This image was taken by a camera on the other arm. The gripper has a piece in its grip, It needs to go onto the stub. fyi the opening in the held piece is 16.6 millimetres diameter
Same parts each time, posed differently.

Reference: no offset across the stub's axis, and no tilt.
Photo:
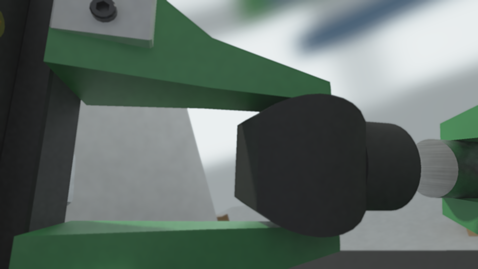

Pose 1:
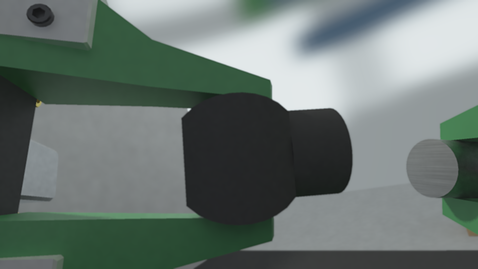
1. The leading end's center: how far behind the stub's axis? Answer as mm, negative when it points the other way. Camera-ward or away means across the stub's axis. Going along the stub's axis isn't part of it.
3.9
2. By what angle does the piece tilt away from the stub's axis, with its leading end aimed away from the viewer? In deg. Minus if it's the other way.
-8
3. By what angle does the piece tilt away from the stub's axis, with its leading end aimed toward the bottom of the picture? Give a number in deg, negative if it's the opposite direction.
-7

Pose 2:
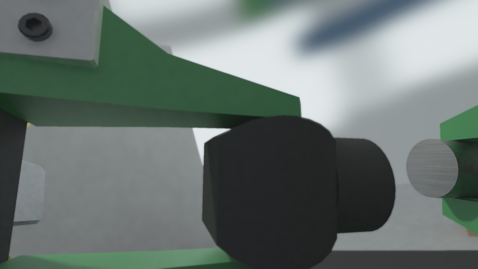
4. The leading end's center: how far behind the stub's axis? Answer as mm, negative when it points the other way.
-1.4
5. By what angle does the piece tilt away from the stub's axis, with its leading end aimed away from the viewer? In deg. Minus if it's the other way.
1
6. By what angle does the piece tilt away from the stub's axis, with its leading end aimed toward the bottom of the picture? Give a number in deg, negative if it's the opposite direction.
-1
